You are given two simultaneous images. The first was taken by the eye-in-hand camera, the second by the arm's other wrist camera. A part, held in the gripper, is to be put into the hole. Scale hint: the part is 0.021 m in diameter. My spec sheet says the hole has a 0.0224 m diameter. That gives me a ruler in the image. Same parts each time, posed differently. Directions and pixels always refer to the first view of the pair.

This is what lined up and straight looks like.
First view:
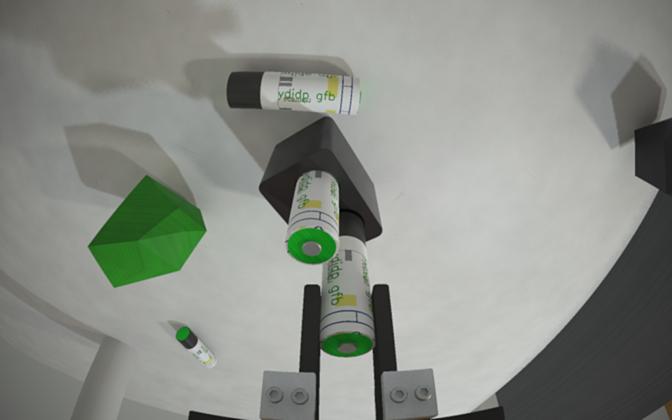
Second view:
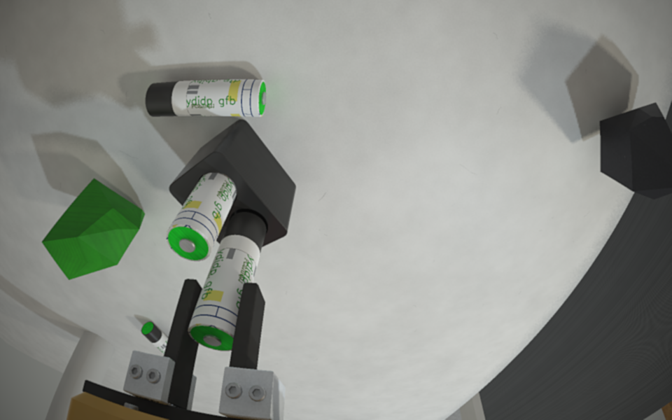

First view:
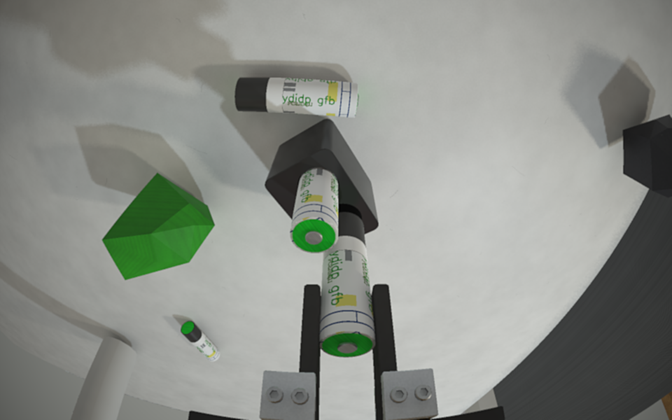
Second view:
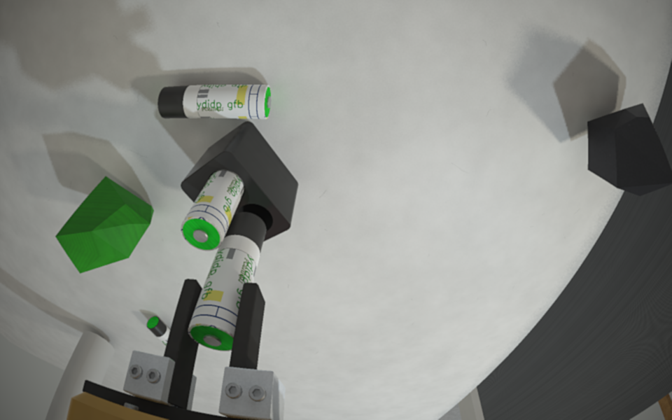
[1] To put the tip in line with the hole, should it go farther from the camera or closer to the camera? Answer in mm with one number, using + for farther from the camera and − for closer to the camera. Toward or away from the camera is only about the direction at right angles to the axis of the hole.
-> 6.0

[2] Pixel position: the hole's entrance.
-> (342, 219)

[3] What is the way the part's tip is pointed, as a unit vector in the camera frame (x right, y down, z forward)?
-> [0.00, -0.59, 0.81]

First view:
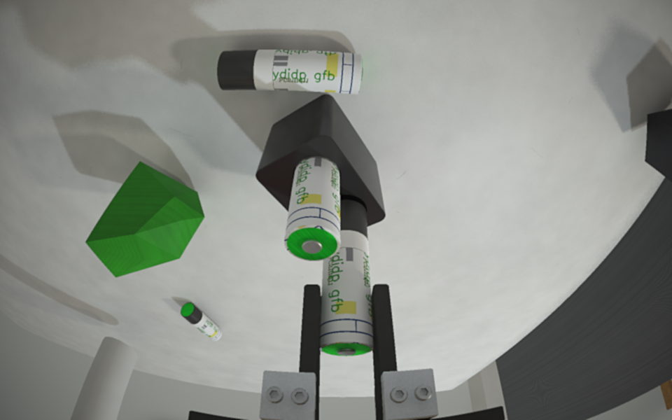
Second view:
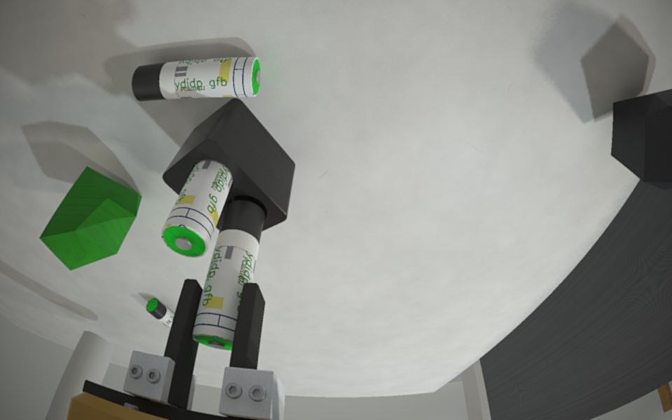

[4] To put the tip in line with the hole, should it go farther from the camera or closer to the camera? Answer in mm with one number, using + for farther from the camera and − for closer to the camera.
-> 0.6

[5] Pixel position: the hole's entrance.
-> (345, 210)

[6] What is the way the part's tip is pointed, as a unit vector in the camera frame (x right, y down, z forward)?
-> [0.01, -0.75, 0.66]

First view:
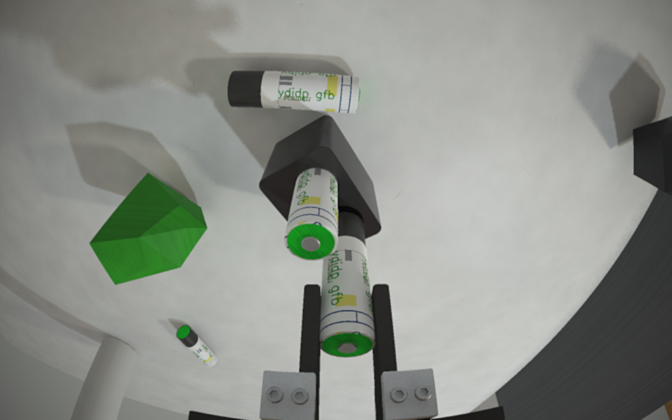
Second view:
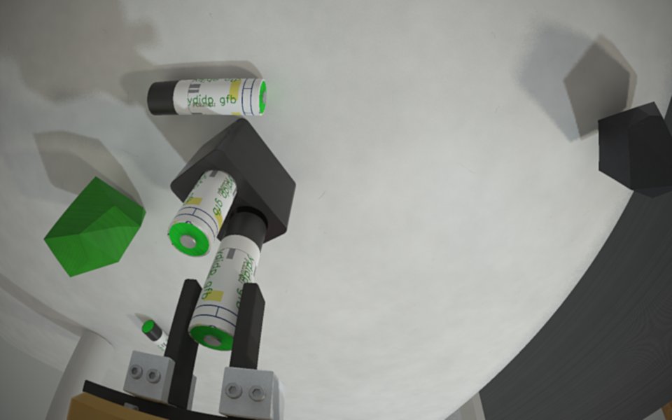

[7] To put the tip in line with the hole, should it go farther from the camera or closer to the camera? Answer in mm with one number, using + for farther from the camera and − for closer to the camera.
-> -0.1

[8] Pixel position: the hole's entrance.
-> (343, 222)

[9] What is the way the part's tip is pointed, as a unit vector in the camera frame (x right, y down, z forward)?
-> [0.00, -0.59, 0.81]

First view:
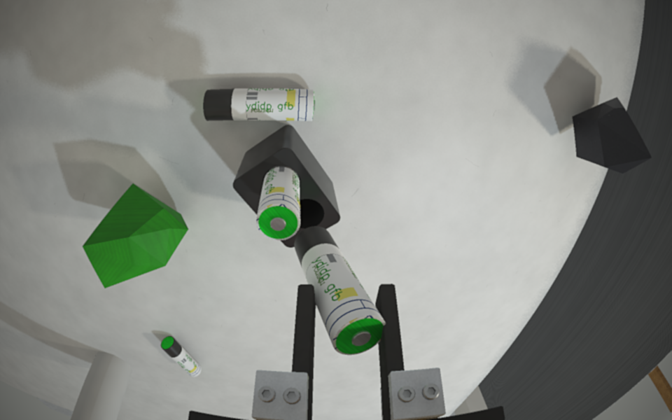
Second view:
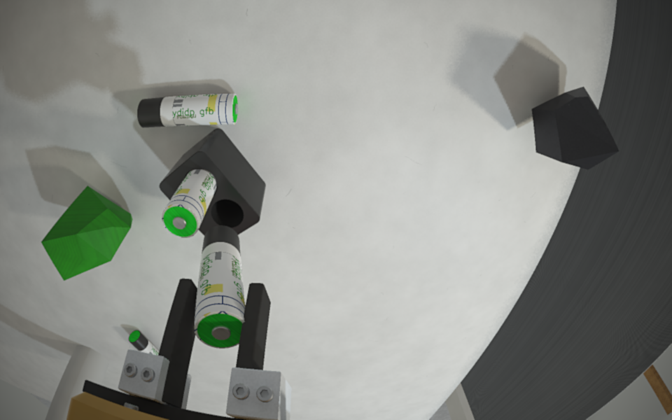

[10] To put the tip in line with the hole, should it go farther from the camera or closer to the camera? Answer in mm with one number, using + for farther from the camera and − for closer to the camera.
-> 1.1

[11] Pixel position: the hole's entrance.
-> (306, 214)

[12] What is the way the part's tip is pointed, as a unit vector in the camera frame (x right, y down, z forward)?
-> [-0.30, -0.40, 0.86]
